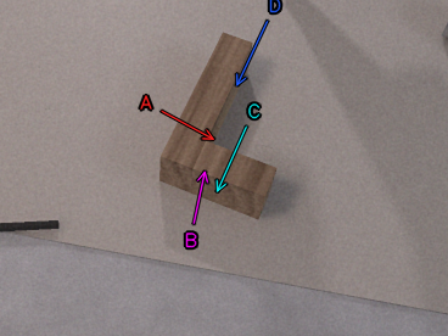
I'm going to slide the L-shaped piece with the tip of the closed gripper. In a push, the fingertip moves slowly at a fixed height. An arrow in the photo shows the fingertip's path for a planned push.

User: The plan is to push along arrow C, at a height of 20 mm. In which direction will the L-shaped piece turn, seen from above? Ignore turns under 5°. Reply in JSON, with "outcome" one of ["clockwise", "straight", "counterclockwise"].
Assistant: {"outcome": "clockwise"}
